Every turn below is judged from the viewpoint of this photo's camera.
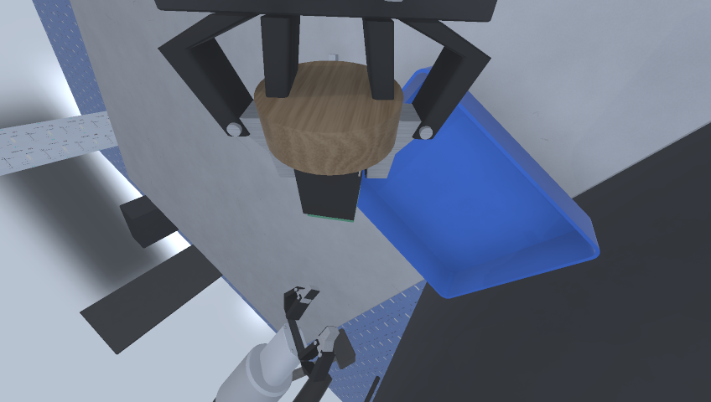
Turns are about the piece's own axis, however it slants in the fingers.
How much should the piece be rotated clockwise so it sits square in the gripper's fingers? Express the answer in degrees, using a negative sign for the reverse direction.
-10

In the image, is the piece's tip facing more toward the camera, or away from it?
away

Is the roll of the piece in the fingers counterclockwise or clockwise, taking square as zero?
clockwise
